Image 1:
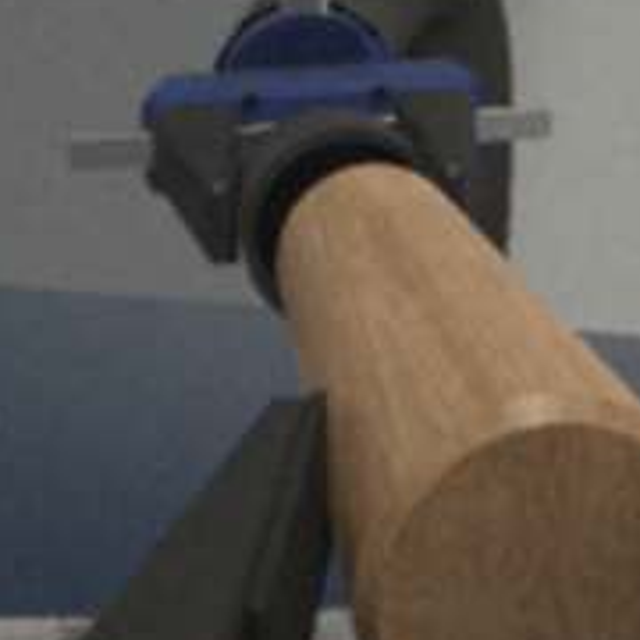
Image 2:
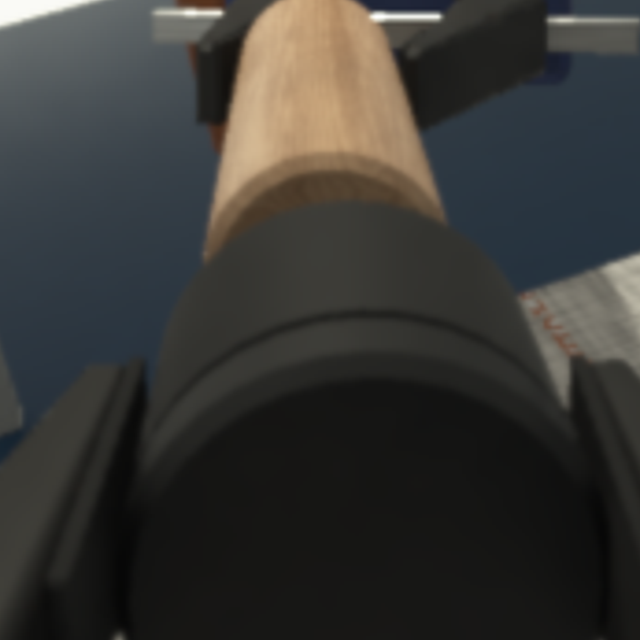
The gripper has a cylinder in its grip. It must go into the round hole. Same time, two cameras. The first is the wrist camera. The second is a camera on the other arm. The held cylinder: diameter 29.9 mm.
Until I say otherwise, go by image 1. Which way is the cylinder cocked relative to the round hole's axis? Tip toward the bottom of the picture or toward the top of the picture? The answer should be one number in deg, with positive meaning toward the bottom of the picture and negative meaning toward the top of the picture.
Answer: 0
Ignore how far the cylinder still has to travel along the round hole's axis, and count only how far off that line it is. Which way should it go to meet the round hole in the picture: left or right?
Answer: Left
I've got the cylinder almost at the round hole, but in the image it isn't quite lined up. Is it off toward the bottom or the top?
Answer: top
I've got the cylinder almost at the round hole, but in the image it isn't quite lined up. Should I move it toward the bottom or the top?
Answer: bottom
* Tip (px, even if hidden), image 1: [371, 255]
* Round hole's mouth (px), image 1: [349, 232]
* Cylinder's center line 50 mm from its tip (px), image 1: [424, 356]
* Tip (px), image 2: [330, 278]
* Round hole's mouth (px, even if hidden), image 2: [348, 380]
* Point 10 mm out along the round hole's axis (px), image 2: [343, 335]
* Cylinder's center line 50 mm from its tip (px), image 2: [321, 148]
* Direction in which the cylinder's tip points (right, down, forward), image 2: [0.06, 0.19, -0.98]
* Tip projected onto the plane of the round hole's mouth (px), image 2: [337, 368]
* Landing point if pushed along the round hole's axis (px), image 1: [354, 225]
